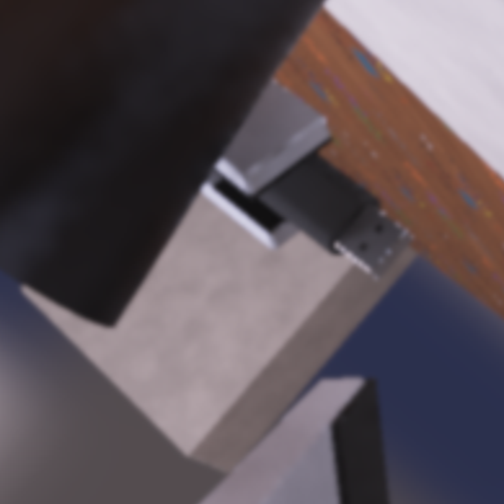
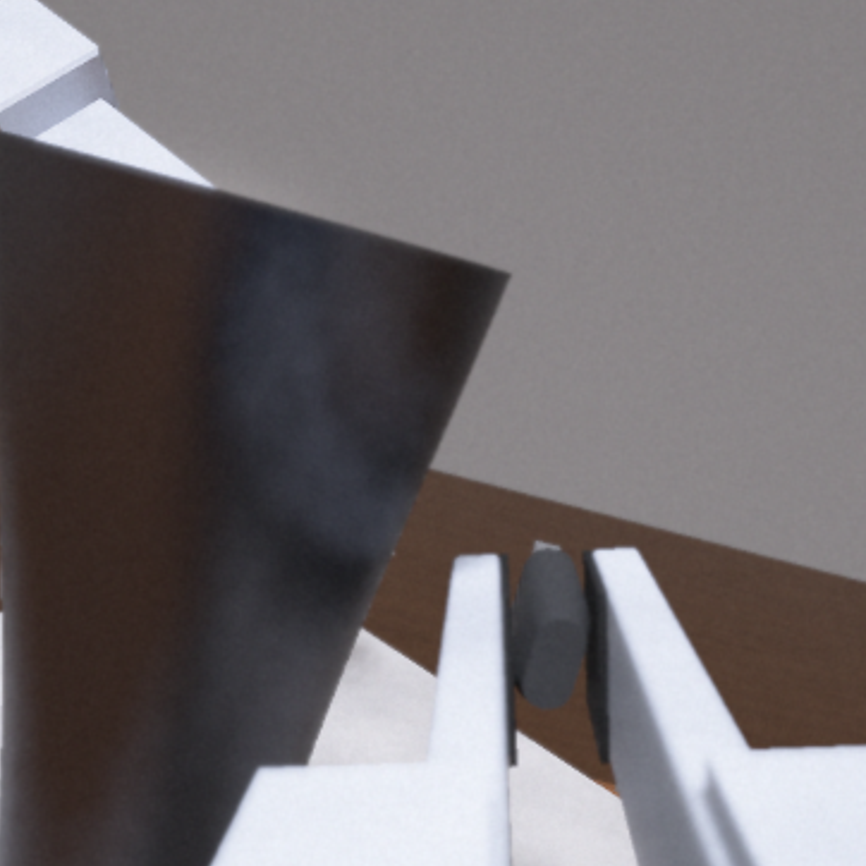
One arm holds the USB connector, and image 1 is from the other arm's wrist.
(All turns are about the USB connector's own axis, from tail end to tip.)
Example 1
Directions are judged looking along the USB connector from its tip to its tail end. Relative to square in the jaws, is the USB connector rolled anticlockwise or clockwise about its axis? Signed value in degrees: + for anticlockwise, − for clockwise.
18
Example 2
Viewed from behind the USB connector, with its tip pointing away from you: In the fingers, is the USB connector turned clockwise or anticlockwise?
clockwise
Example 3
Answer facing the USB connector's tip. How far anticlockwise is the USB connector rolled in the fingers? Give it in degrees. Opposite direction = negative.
18
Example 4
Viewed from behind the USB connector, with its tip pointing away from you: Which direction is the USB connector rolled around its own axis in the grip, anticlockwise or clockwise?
clockwise
